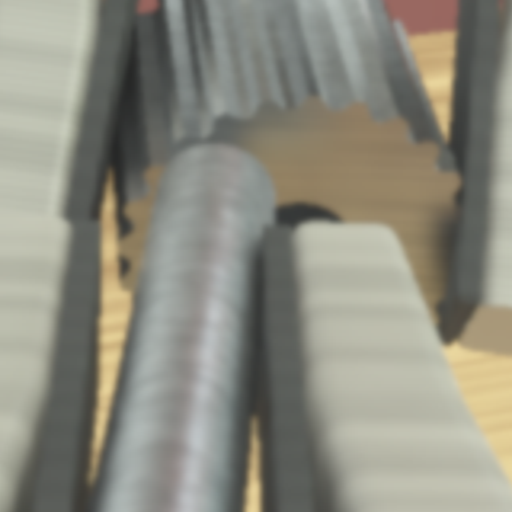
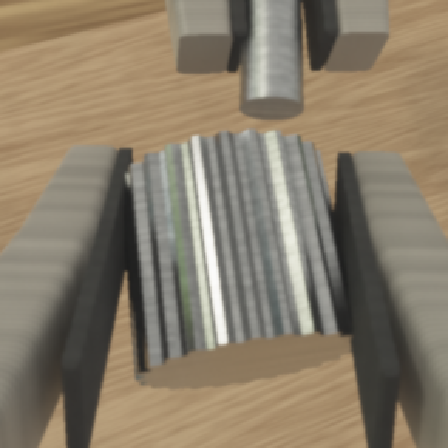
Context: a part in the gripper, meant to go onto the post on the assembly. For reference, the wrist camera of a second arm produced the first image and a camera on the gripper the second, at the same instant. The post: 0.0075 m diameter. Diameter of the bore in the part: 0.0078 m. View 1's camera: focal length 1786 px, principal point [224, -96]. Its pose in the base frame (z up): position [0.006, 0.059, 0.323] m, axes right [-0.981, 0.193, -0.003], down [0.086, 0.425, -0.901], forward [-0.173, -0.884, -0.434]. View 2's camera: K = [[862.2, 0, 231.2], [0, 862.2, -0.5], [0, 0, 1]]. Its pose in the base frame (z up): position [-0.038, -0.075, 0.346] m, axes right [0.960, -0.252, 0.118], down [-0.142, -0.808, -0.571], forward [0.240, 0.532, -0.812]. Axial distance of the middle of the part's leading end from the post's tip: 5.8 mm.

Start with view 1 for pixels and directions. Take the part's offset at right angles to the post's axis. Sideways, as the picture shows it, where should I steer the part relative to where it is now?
Further left
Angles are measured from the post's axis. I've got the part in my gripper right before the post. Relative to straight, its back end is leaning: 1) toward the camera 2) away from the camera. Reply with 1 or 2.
1
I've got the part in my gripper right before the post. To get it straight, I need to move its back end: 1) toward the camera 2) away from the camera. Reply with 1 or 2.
2
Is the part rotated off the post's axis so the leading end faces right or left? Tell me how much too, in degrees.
9.7° right
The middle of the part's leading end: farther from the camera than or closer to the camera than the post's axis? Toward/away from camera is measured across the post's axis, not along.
farther
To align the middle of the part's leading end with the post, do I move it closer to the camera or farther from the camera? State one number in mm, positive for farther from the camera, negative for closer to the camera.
-6.6
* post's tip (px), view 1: [215, 196]
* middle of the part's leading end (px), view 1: [295, 250]
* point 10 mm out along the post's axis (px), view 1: [226, 125]
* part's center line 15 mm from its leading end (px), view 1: [270, 132]
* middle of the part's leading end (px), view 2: [221, 174]
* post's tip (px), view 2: [271, 109]
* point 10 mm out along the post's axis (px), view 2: [271, 193]
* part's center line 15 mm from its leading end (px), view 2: [240, 301]
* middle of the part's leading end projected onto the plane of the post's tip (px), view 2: [222, 127]
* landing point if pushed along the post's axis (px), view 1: [292, 296]
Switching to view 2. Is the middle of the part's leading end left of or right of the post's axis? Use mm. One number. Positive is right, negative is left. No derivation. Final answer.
-5.8
